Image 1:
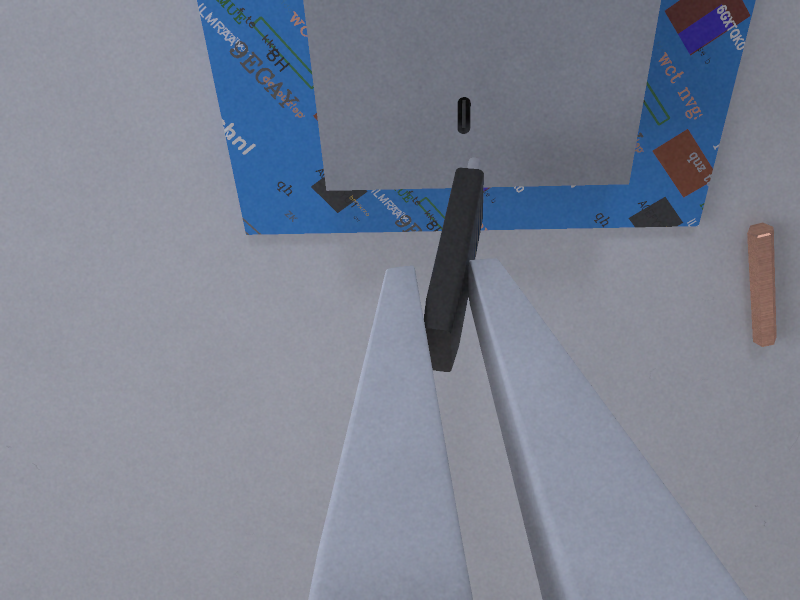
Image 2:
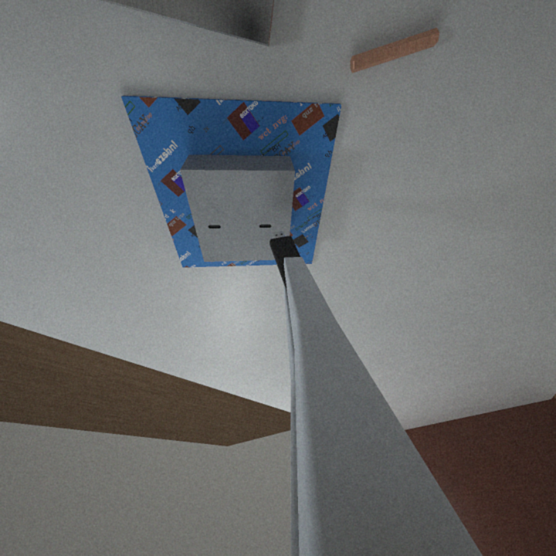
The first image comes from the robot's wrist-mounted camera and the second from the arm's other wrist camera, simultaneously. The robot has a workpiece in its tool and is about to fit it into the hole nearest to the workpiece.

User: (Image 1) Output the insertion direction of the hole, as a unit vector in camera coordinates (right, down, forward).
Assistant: [0.02, -0.63, 0.77]
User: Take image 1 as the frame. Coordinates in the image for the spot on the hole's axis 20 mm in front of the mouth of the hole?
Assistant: x=467, y=160
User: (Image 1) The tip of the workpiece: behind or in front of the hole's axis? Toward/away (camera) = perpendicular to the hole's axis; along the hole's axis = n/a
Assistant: Behind
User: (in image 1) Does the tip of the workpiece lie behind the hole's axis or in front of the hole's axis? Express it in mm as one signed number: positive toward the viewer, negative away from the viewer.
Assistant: -7.9
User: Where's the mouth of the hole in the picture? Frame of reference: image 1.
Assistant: x=463, y=115
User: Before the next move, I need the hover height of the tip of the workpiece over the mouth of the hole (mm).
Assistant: 10.9 mm
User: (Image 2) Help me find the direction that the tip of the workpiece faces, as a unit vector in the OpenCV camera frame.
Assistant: [-0.29, -0.80, 0.52]
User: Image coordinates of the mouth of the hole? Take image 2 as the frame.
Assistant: x=265, y=226
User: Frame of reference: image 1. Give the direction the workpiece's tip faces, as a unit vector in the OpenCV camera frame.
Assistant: [0.19, -0.77, 0.60]
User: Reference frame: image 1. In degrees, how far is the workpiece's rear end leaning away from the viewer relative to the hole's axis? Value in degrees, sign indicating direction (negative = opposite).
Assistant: 11
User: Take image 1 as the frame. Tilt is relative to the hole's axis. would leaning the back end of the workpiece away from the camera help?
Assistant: no
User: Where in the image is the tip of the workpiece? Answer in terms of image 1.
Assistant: x=474, y=171
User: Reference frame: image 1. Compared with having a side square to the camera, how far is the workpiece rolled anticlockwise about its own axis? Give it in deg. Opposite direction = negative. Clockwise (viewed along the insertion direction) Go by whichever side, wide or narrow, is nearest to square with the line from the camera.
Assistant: 8
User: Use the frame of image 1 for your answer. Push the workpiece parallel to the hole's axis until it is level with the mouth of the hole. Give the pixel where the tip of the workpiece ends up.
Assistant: x=472, y=147
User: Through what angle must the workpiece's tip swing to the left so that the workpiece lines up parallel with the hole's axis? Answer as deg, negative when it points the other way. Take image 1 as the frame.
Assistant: 12
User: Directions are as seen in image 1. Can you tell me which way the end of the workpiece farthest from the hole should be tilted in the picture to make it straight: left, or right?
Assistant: Right
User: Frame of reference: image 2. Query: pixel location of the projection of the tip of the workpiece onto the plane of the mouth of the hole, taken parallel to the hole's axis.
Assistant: x=276, y=223
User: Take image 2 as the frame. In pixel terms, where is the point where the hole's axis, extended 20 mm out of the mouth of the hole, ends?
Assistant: x=266, y=243
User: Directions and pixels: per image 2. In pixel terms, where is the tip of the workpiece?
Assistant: x=277, y=232
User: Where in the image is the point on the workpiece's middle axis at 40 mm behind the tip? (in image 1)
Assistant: x=443, y=319
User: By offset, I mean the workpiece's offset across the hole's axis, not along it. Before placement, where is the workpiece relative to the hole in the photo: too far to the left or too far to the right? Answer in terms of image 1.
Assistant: It's too far to the right.
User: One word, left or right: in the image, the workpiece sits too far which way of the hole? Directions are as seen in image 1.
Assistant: right
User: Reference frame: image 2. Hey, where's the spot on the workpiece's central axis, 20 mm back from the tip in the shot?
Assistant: x=286, y=254
